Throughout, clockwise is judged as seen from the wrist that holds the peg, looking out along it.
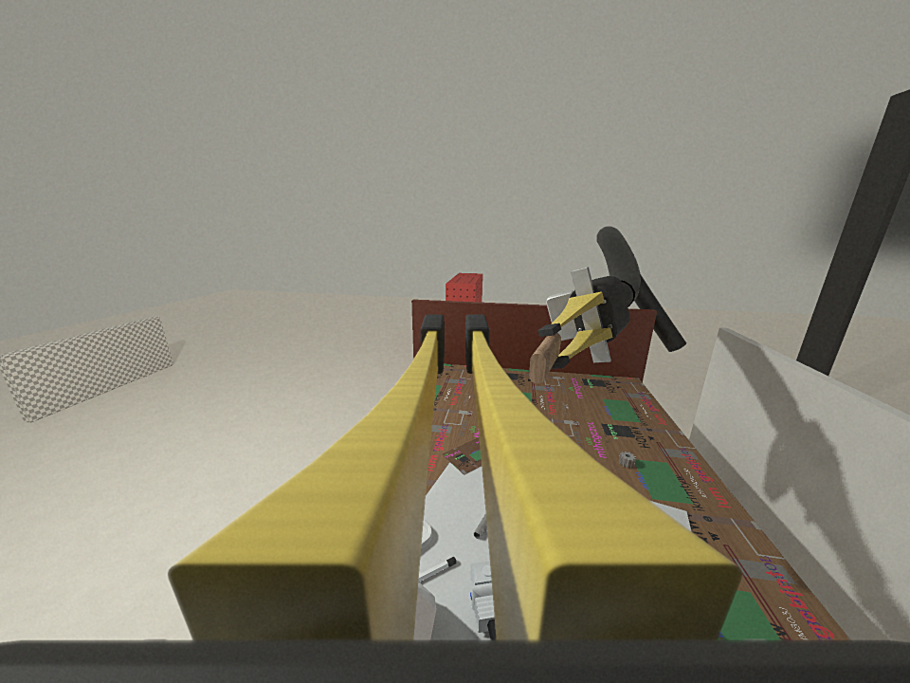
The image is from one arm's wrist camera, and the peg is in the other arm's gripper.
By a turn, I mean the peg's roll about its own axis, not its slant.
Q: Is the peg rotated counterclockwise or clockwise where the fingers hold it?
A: counterclockwise
